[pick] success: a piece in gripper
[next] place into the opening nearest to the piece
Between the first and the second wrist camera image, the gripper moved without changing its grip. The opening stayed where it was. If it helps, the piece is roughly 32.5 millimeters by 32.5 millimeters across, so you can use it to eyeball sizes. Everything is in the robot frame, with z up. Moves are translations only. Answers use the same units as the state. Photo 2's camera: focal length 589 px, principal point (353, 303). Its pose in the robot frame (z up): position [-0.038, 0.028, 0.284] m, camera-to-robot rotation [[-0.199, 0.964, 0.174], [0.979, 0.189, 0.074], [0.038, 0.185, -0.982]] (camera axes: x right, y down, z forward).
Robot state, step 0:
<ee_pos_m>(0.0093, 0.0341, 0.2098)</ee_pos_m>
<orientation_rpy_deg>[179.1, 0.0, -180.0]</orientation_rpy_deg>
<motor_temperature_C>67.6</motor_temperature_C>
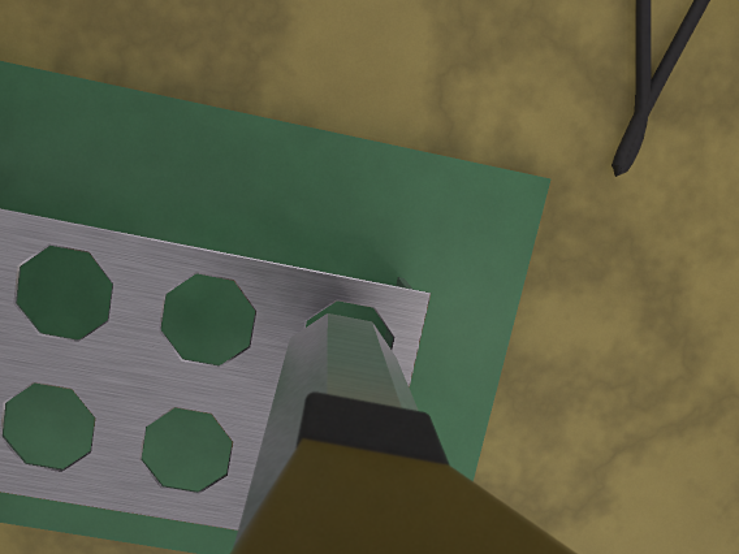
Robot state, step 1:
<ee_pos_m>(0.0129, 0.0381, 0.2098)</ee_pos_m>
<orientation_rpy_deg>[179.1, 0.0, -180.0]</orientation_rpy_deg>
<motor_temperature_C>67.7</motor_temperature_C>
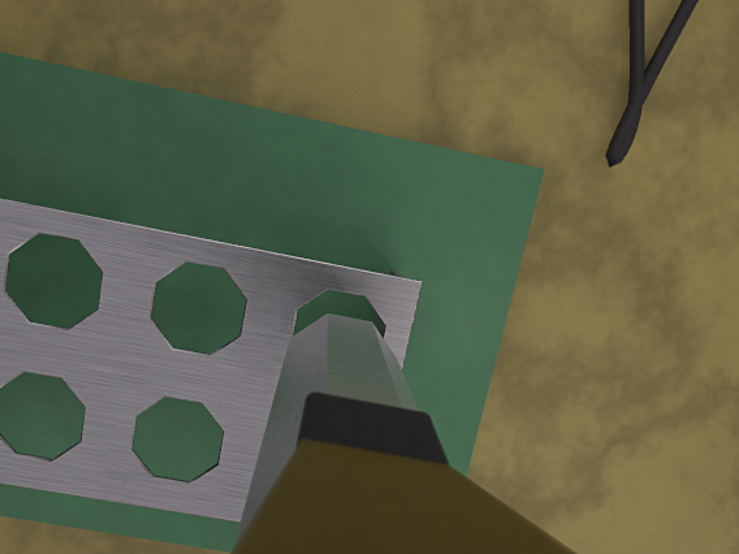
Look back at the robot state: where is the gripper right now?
(0.0129, 0.0381, 0.2098)
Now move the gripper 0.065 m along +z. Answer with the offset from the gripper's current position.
(0.0000, 0.0000, 0.0650)
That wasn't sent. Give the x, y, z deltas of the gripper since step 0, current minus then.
(0.0036, 0.0040, 0.0000)
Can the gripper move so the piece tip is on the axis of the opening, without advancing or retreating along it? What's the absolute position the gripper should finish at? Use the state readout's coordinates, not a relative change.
(0.0130, 0.0381, 0.2098)
